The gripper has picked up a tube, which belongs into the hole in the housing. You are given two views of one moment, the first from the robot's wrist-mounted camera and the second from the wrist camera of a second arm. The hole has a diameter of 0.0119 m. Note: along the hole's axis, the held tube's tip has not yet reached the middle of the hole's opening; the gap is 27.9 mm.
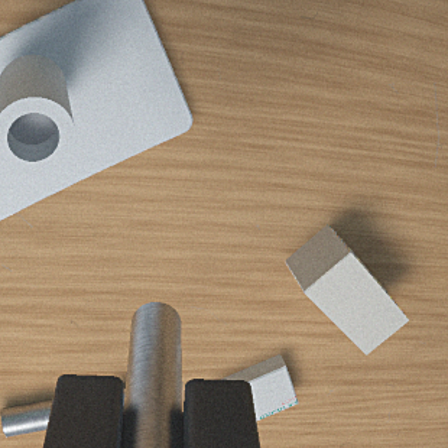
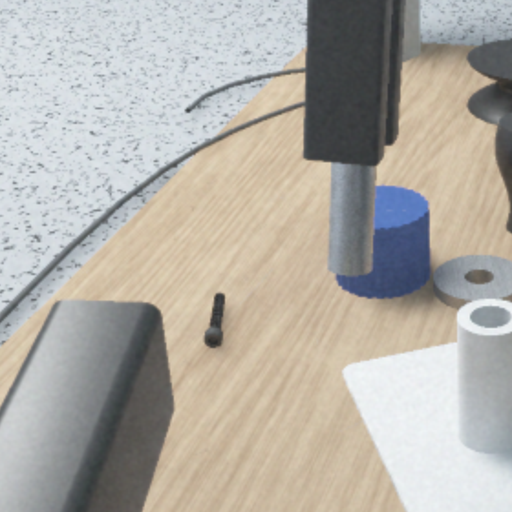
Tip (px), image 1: [156, 323]
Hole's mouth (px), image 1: [33, 137]
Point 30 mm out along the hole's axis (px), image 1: [36, 192]
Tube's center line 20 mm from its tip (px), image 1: [154, 377]
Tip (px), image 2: [349, 268]
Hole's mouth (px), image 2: [490, 316]
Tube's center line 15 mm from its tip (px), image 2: [352, 210]
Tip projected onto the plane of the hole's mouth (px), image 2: [355, 360]
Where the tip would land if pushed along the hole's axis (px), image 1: [136, 259]

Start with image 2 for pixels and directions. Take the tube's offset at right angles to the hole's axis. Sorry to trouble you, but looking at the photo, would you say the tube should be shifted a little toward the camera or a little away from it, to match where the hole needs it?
away

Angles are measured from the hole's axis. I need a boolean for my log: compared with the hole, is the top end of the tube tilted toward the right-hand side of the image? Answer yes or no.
yes

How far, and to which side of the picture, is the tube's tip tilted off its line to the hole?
5° to the left

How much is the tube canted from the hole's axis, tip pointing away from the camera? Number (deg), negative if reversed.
-11

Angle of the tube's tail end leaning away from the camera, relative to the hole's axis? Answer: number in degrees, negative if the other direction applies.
11

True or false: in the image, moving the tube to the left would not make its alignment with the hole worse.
False

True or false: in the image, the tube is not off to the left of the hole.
False
